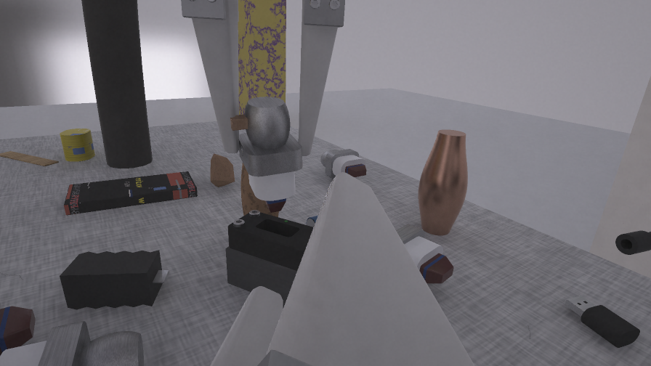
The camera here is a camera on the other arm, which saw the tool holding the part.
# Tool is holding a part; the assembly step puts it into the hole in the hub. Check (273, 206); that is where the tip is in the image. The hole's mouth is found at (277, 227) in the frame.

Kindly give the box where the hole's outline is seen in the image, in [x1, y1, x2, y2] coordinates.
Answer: [254, 218, 301, 237]

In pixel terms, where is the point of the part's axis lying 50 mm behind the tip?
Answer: (267, 120)

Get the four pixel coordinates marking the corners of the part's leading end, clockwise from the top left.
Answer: (265, 201), (275, 199), (281, 210), (270, 212)

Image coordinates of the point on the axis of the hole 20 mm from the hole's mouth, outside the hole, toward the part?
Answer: (277, 196)

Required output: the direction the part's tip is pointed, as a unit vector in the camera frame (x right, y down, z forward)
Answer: [0.00, 0.90, 0.44]

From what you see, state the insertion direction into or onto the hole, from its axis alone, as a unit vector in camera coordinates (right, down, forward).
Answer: [-0.04, 0.93, 0.36]

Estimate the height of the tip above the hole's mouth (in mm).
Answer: 14.9 mm

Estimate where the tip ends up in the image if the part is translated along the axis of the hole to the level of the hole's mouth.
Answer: (273, 229)

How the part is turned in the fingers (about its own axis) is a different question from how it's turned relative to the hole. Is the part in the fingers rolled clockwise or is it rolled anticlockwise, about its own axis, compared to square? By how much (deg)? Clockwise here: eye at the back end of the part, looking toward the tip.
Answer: anticlockwise, 19°

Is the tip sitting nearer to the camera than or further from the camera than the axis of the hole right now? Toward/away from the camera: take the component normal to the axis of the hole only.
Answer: nearer

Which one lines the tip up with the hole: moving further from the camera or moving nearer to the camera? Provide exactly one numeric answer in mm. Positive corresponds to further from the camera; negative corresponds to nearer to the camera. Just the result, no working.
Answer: 2.0

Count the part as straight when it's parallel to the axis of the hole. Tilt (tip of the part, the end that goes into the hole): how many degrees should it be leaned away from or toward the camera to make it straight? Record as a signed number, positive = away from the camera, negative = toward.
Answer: -4°

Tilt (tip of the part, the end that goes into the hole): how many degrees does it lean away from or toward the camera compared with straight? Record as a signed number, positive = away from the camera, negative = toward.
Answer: 4°

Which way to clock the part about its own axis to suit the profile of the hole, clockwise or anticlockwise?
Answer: anticlockwise

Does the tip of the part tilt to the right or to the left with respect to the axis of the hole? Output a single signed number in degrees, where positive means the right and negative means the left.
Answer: 3

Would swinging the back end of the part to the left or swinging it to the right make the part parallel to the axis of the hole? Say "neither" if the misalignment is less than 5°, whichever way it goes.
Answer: neither
